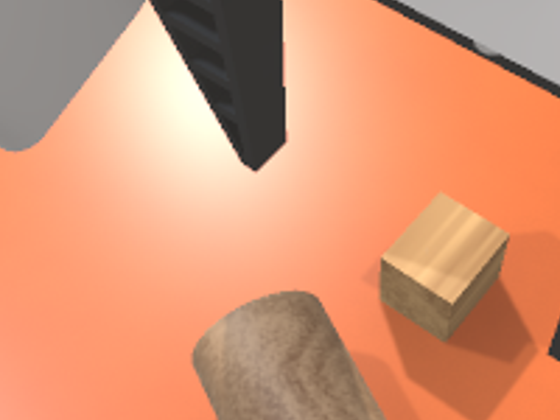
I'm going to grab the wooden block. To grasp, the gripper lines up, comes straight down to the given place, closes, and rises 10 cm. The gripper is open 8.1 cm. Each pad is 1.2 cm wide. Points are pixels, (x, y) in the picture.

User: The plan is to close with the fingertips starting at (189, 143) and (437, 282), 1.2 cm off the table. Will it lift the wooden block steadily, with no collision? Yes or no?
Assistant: No
